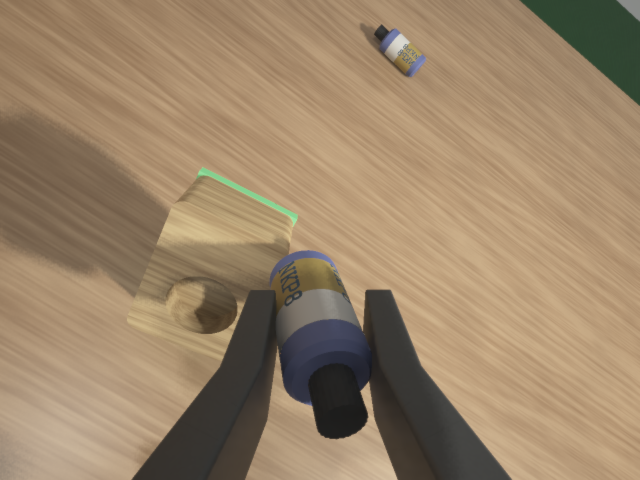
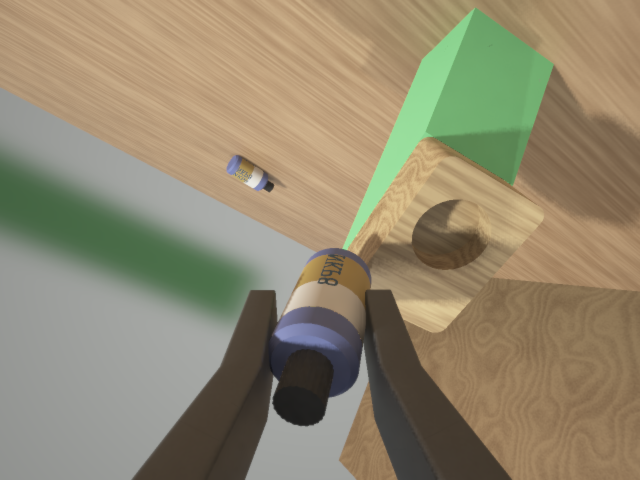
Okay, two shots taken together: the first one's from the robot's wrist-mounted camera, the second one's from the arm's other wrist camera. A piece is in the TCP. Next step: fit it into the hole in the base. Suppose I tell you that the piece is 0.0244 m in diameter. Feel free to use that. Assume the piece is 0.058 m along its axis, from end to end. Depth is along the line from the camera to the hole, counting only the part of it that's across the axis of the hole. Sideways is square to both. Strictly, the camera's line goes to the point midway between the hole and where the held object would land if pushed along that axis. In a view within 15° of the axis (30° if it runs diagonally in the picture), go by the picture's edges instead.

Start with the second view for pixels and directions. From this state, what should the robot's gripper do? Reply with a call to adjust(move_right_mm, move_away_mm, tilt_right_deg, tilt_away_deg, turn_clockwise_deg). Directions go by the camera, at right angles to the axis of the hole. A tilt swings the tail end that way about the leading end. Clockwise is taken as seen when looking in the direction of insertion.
adjust(41.7, 0.3, 9, 6, 0)
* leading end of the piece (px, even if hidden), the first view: (303, 276)
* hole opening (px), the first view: (201, 306)
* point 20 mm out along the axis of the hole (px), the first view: (185, 343)
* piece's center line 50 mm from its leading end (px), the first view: (334, 392)
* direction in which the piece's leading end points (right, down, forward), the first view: [-0.19, -0.49, 0.85]
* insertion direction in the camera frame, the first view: [0.00, -0.46, 0.89]
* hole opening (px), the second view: (451, 236)
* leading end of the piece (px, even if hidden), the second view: (337, 276)
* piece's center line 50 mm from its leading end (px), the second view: (306, 379)
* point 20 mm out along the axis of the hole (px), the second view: (471, 266)
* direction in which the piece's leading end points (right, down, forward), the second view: [0.19, -0.41, 0.89]
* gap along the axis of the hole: 2.1 mm
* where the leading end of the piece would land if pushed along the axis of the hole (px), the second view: (337, 272)
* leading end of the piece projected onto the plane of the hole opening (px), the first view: (303, 273)
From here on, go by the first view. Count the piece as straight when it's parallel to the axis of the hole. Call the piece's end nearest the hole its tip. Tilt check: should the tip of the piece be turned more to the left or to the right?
right
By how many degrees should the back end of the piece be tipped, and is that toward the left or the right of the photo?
11°, toward the left.
